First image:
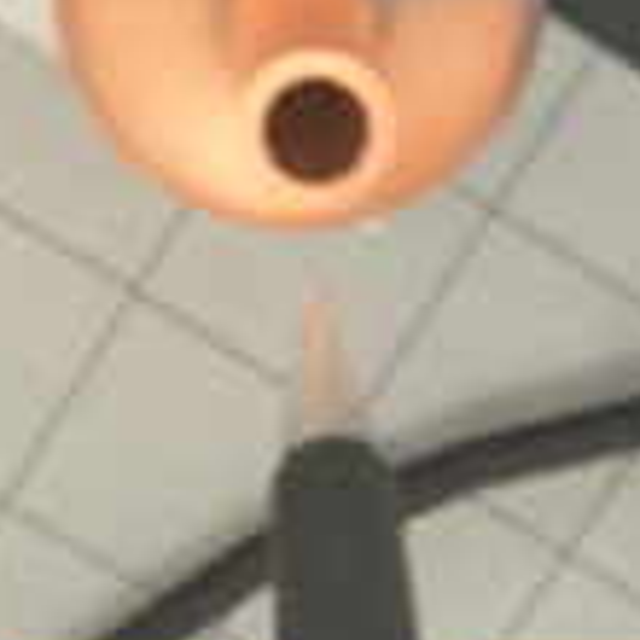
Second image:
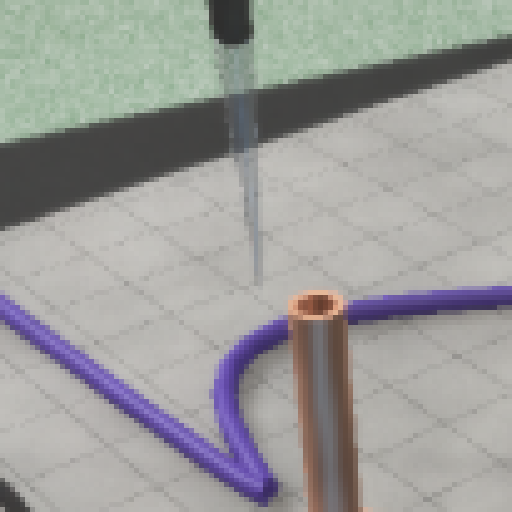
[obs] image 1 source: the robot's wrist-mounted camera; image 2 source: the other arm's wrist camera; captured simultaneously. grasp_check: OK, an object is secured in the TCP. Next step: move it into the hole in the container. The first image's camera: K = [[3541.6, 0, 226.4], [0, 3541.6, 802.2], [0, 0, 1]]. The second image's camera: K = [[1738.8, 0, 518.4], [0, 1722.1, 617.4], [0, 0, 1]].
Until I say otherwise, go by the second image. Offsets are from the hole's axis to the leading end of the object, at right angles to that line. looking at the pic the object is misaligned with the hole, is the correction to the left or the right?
to the right
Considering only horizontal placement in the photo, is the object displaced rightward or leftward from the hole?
It's displaced leftward.
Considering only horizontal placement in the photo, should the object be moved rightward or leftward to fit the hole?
It should be moved rightward.
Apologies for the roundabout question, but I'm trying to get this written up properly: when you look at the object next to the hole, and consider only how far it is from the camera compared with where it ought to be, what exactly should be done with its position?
Move it closer to the camera
